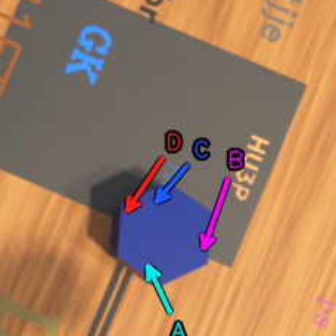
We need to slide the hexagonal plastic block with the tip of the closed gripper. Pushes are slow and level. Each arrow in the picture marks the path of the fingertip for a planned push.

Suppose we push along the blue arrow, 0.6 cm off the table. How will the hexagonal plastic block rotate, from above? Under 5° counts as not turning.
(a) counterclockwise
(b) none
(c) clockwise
a
